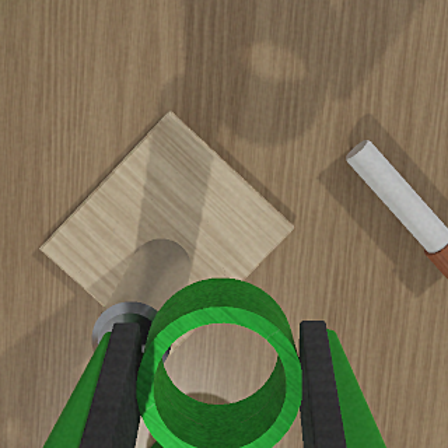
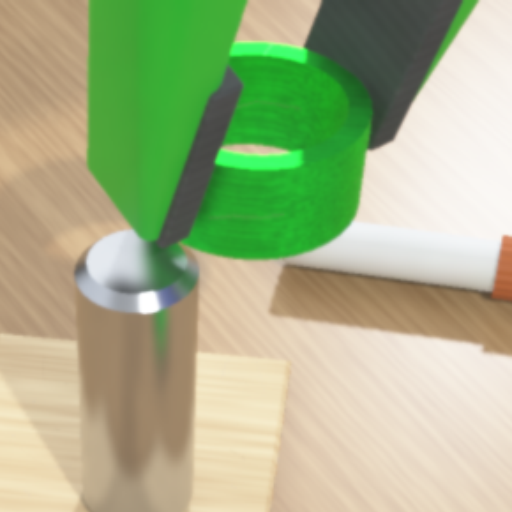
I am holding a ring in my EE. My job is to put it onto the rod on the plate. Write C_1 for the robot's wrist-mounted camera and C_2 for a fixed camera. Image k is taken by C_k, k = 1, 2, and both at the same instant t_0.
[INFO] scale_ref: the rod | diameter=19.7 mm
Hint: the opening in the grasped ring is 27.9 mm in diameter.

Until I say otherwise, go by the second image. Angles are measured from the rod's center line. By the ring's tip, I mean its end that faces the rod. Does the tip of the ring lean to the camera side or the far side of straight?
It leans to the camera side, by 2°.
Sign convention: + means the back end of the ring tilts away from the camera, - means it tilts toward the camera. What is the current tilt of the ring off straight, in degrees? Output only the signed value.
+2
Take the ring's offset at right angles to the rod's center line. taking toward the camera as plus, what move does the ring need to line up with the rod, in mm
+13.5 mm
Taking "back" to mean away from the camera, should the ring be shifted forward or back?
forward
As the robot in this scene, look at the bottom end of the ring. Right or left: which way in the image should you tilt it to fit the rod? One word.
right
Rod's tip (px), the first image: (129, 344)
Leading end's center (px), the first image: (220, 348)
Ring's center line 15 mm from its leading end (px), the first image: (220, 382)
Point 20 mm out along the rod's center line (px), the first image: (110, 391)
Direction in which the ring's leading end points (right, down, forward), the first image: [-0.06, -0.08, 1.00]
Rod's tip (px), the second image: (136, 261)
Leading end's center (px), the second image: (249, 194)
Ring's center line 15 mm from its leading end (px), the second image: (256, 113)
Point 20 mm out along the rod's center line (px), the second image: (136, 156)
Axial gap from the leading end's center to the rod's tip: 2.7 mm
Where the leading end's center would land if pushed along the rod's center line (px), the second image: (248, 208)
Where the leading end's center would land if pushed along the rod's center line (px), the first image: (220, 342)
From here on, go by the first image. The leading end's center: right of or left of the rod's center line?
Right
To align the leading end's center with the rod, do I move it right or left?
Left
